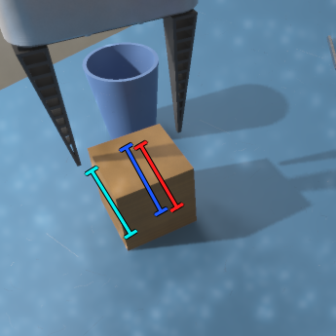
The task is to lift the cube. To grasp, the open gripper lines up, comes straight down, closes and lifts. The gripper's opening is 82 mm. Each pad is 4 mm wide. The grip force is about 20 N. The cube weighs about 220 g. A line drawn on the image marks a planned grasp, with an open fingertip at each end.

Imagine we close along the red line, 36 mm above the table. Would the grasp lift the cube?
Yes
